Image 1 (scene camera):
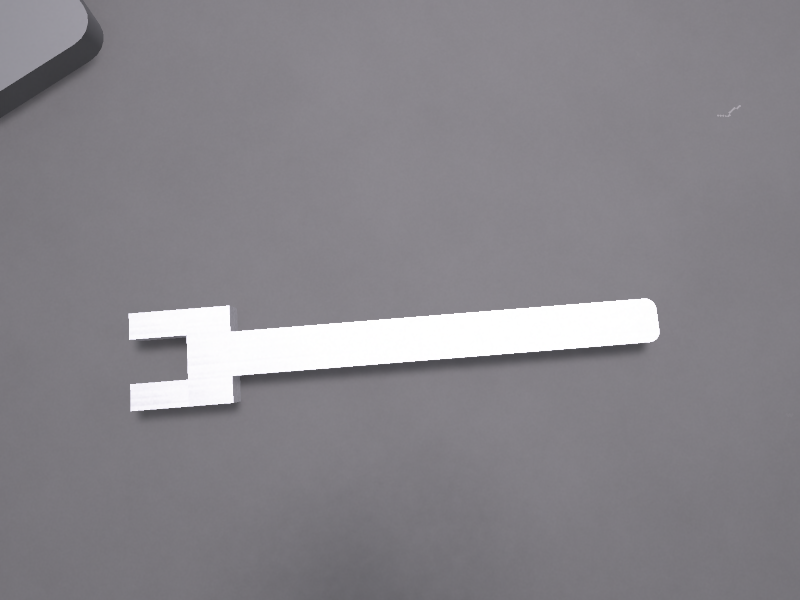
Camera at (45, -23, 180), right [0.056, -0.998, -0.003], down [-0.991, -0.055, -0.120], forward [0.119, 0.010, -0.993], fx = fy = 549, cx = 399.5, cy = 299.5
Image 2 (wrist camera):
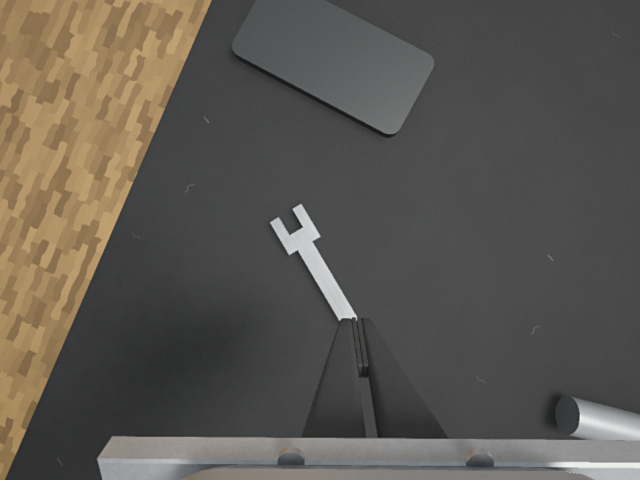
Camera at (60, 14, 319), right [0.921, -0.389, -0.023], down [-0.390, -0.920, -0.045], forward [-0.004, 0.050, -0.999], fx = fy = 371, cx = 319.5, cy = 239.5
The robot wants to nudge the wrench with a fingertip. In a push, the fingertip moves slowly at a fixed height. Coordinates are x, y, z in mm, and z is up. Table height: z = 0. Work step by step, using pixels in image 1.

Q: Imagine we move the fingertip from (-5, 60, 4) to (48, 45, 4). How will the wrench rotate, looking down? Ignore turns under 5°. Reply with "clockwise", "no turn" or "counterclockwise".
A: Center of mass: (370, 343)
Path: (125, 514) to (190, 344)
Looking along the push, its line passes 54 mm left of the center of mass.
Pushing on the left turns it clockwise.
Answer: clockwise
